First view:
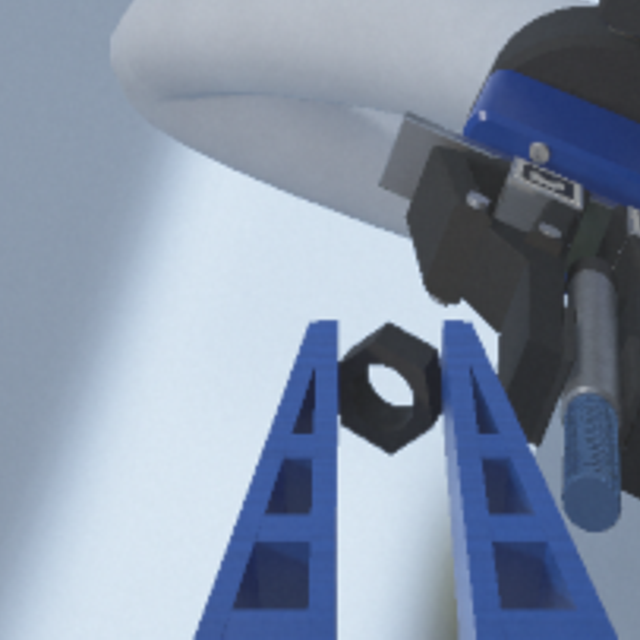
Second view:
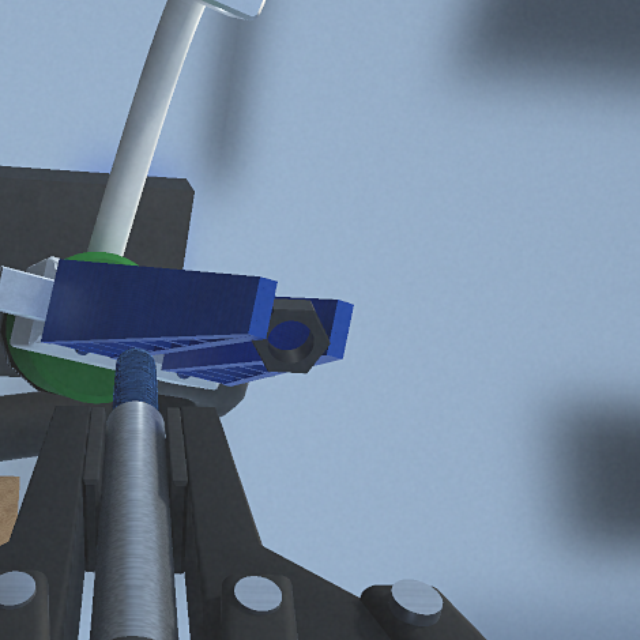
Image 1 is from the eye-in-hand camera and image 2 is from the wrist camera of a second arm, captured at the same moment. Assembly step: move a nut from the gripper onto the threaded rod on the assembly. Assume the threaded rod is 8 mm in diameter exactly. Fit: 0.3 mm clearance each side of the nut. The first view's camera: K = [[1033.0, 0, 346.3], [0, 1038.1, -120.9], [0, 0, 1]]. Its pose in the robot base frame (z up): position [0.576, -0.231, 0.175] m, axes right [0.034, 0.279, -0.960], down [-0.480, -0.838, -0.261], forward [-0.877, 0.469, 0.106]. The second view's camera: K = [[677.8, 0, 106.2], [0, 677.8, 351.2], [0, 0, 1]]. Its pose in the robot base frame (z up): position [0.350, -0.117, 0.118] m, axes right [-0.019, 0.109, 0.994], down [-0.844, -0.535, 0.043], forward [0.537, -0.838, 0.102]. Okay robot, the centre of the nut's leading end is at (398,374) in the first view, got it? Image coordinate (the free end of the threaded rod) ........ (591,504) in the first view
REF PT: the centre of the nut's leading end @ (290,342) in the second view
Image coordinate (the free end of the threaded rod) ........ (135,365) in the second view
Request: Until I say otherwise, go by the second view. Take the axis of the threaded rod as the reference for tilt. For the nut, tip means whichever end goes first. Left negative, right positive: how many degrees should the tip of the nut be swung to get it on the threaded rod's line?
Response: 5.6°

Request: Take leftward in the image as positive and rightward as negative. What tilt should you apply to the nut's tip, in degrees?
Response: -5.6°

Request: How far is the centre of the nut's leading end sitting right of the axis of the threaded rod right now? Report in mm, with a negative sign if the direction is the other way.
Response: 29.6

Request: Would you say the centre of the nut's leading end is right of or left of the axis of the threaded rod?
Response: right

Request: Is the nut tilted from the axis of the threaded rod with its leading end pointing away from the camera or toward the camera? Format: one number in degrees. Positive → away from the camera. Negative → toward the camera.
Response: -4.8

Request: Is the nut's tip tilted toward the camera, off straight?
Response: Yes.
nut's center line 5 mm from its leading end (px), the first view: (386,392)
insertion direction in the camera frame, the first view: [0.23, -0.01, 0.97]
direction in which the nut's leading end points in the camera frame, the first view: [0.35, -0.02, 0.94]
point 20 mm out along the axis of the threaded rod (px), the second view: (135,325)
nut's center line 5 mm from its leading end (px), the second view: (288,333)
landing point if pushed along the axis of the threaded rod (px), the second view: (291,344)
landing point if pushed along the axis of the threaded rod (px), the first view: (399,371)

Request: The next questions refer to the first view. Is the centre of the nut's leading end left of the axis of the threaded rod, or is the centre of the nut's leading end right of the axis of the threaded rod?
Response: left
